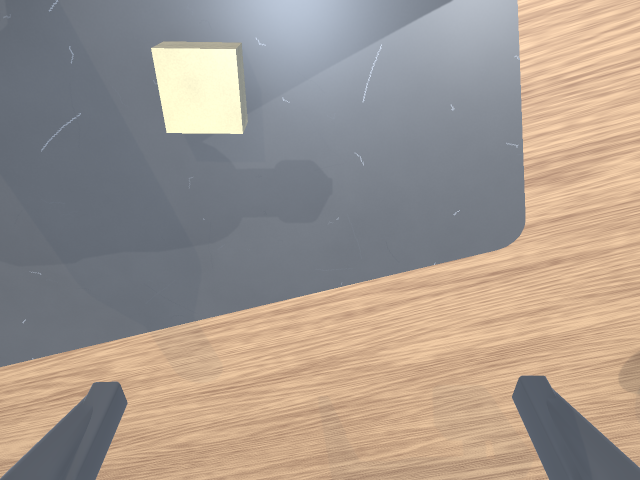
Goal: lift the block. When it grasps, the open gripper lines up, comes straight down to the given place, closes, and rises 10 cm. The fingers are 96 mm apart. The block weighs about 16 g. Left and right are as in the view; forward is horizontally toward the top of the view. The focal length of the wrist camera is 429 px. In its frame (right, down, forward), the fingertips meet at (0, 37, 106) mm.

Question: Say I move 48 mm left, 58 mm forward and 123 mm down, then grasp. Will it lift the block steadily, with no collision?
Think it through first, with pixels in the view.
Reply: Open fingertips: (81, 49) and (315, 47)
Their height above the table: 4 mm
Way in: clear.
The fingers overlap it by 12 mm from their tips.
Width at the pads: 31 mm
Once gripped, the pads press on it head-on.
Weight: about 16 g
Center of mass: (203, 88), 16 mm horizontally from the middle of where it's gripped
The pads can hold that.
Answer: Yes
